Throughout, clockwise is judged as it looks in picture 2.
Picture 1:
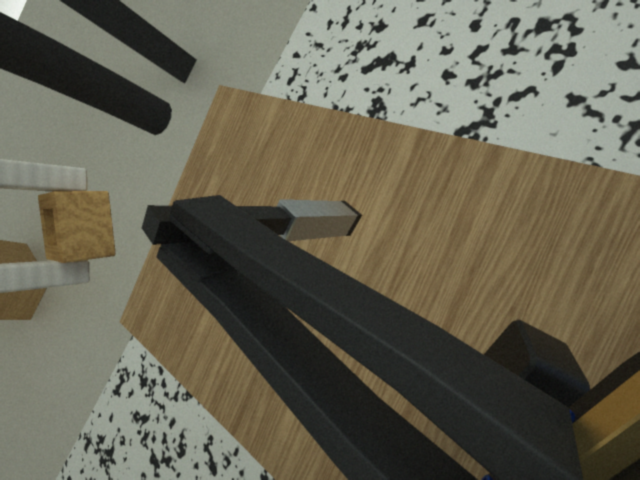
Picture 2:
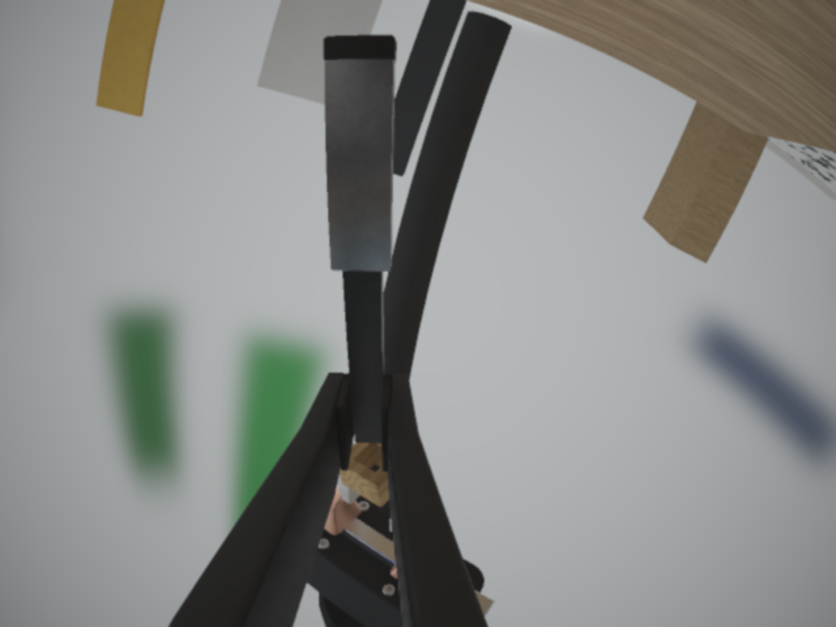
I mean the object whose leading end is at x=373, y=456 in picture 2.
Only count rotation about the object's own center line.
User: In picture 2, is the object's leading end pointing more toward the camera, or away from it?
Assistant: Toward
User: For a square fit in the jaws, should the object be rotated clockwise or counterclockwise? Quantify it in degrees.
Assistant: 0 deg
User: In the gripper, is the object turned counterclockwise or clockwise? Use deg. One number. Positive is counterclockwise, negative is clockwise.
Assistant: 0
